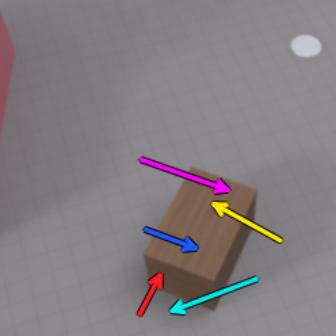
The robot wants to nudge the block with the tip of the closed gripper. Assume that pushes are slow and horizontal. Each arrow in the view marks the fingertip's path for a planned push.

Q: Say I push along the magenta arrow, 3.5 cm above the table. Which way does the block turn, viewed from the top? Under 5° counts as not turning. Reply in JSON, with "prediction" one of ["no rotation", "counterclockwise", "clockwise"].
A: {"prediction": "clockwise"}

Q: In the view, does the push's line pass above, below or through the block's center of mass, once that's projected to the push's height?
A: Above it

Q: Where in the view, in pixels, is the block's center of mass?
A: [202, 238]

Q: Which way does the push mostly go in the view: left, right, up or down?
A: right

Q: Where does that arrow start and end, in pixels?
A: From [141, 159] to [227, 189]
